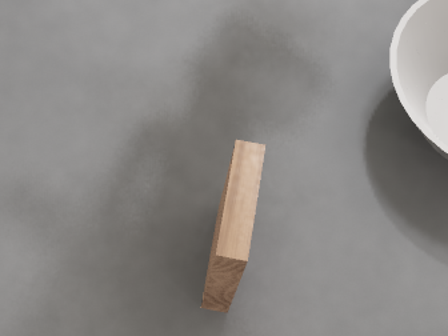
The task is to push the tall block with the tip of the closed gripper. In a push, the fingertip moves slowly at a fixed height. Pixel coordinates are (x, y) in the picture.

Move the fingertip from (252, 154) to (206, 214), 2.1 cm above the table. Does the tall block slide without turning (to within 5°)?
No.
